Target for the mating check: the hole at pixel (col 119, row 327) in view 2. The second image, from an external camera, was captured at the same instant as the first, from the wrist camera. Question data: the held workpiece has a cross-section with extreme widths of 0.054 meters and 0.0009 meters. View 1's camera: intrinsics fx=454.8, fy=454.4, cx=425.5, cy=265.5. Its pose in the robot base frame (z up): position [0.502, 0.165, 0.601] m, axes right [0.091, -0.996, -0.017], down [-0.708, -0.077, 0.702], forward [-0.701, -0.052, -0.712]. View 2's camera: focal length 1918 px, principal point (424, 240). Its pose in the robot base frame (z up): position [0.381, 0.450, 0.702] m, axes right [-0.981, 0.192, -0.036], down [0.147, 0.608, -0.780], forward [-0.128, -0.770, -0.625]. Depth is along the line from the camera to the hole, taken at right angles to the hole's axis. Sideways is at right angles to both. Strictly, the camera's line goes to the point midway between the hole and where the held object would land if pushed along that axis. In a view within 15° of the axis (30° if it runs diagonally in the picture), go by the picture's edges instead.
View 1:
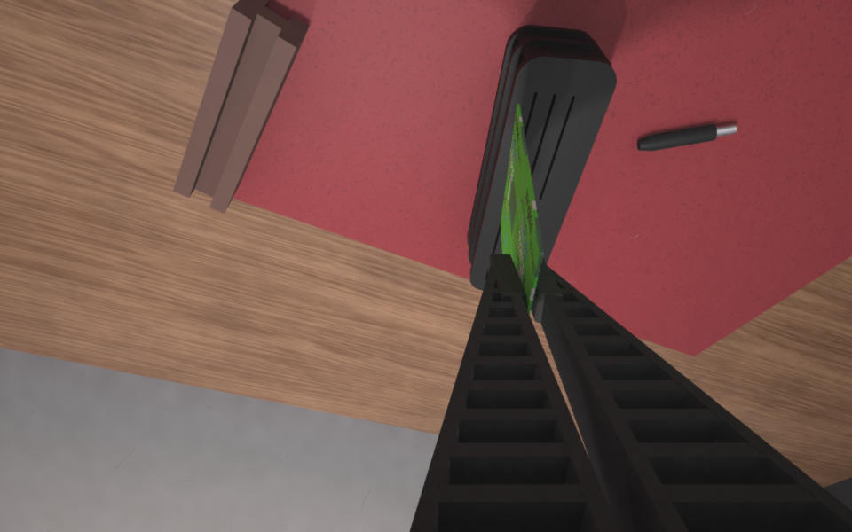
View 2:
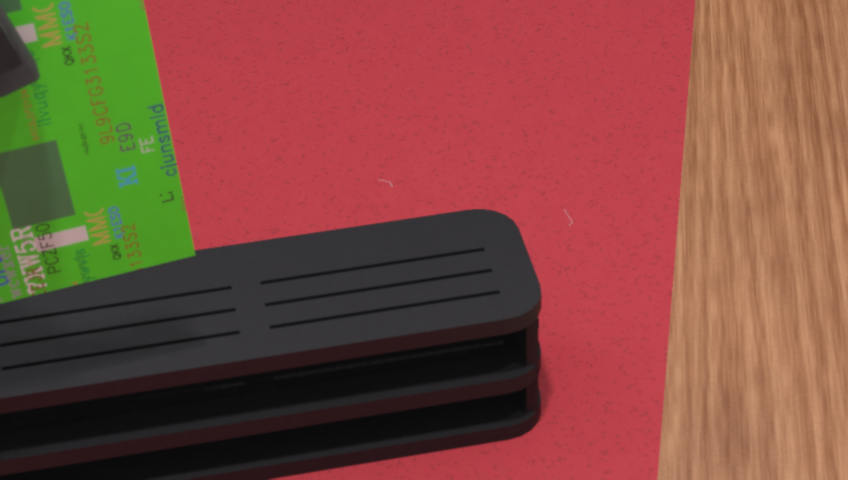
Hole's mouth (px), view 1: (538, 150)
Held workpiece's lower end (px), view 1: (509, 168)
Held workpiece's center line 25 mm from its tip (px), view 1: (512, 203)
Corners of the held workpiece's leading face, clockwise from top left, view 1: (516, 106), (518, 107), (502, 220), (500, 219)
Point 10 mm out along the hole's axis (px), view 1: (541, 162)
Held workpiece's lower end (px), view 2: (72, 285)
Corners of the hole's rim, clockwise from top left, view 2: (5, 342), (231, 308), (231, 311), (5, 346)
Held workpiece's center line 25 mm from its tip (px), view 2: (48, 198)
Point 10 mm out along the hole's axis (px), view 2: (113, 294)
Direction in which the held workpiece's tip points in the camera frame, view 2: [0.07, 0.72, 0.69]
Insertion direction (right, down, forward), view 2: [0.04, 0.78, 0.62]
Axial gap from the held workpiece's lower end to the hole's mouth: 29.7 mm
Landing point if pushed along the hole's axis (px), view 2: (92, 386)
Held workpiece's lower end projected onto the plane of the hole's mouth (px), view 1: (501, 132)

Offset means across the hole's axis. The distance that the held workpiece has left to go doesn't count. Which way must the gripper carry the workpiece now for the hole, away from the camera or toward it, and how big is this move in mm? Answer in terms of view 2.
Away from the camera, 18.4 mm.

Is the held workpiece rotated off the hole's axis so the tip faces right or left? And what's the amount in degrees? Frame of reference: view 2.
3° right

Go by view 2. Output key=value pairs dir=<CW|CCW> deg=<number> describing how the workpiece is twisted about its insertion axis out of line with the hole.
dir=CCW deg=5

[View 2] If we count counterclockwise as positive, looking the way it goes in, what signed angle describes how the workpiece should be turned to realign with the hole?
-5°

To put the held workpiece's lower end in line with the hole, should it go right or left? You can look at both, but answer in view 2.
Right

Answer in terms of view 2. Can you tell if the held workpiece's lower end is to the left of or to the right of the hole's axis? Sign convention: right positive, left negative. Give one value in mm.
-8.4

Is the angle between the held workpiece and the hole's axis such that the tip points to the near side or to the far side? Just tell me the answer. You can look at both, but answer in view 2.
Far side

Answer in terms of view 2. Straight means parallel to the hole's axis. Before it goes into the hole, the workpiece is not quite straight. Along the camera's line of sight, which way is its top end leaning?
Toward the camera

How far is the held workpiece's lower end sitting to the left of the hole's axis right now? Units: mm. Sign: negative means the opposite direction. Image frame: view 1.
13.8
